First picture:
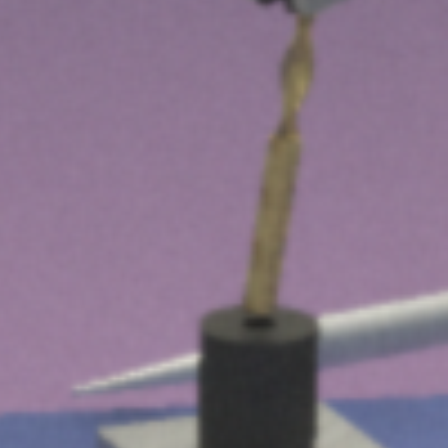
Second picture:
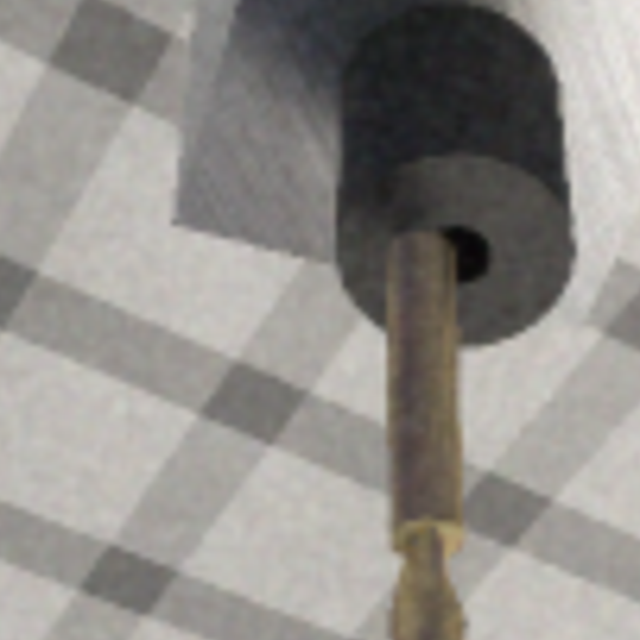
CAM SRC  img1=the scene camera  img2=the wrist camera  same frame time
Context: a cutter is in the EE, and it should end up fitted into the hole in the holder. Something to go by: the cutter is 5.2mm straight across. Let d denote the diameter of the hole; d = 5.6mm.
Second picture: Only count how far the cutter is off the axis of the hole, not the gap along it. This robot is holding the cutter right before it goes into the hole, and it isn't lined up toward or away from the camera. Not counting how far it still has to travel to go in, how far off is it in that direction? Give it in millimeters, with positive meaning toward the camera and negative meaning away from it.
+2.9 mm
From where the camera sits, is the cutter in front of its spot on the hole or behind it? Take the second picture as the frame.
in front
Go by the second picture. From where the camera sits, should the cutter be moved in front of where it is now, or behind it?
behind
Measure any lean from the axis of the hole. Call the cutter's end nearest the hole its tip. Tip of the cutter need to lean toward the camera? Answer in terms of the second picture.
No
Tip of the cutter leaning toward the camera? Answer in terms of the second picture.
Yes
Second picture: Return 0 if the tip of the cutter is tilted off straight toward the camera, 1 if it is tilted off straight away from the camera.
0
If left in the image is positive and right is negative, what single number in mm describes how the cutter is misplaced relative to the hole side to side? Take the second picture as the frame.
+2.7 mm
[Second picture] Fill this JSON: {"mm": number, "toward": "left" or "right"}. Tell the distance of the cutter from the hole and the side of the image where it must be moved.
{"mm": 2.7, "toward": "right"}
